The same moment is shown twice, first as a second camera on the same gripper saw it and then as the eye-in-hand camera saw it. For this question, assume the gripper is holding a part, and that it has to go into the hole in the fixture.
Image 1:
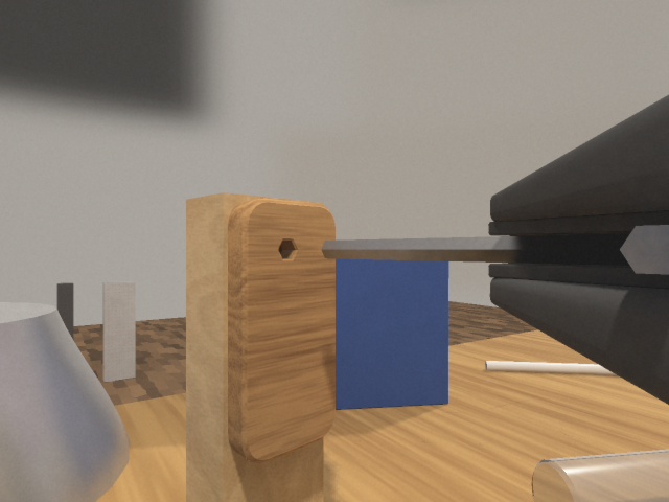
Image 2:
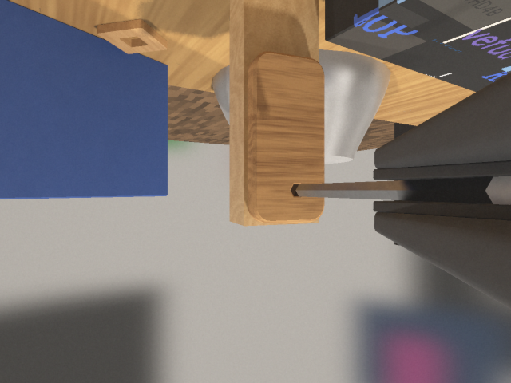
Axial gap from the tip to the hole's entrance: 10 mm
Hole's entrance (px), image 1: (288, 249)
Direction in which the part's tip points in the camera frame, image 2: [-0.35, 0.00, 0.94]
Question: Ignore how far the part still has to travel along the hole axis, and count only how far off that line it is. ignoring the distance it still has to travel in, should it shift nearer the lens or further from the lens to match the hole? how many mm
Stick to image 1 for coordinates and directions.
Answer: nearer the lens, 3 mm
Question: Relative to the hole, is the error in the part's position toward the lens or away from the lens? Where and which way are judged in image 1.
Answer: Away from the lens
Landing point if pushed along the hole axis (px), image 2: (288, 190)
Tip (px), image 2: (301, 190)
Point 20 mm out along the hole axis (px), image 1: (351, 249)
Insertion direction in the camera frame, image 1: [-0.69, 0.00, 0.72]
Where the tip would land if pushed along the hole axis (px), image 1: (300, 249)
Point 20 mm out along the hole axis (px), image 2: (330, 190)
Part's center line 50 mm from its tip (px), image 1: (585, 249)
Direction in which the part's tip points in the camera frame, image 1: [-0.69, 0.00, 0.72]
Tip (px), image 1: (328, 249)
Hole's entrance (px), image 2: (297, 190)
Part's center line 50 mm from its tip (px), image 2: (443, 190)
